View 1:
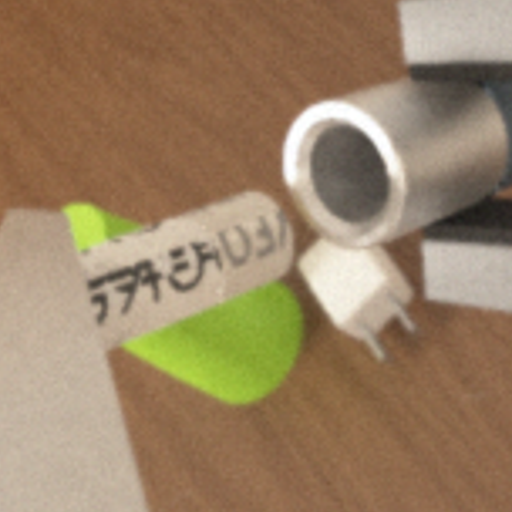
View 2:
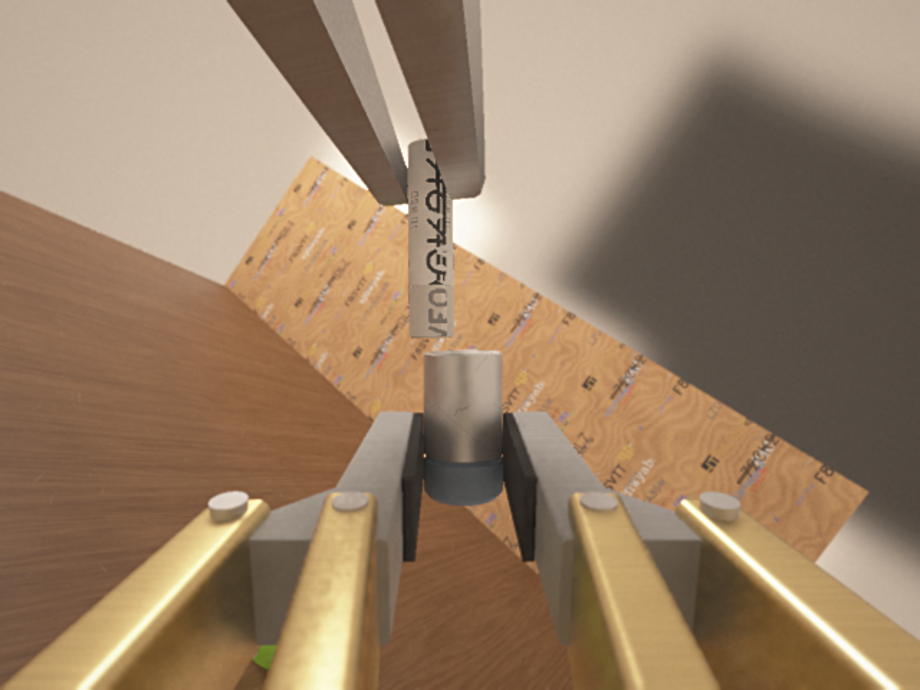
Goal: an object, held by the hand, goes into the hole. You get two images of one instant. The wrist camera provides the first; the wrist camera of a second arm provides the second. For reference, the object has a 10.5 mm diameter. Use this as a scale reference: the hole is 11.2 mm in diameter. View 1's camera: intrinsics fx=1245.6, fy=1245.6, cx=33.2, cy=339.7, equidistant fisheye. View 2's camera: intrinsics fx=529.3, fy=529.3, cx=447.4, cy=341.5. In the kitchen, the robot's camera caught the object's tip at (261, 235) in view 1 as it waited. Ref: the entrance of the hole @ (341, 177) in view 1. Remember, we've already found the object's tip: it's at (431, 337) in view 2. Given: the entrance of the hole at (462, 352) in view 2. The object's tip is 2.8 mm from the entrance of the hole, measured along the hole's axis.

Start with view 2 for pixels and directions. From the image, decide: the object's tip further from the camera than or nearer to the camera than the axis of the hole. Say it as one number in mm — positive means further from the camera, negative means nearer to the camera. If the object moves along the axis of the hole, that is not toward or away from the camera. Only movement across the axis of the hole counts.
10.5
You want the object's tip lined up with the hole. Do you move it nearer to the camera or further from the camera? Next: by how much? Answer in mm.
nearer, 10.5 mm
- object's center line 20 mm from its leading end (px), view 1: (133, 284)
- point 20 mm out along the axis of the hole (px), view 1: (214, 222)
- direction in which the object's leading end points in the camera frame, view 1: [0.78, -0.31, 0.54]
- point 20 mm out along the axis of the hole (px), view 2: (462, 256)
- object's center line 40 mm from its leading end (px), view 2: (430, 163)
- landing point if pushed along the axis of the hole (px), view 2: (431, 350)
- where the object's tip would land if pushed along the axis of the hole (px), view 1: (277, 229)
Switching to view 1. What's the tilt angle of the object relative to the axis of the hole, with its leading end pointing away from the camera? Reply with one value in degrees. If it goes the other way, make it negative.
0
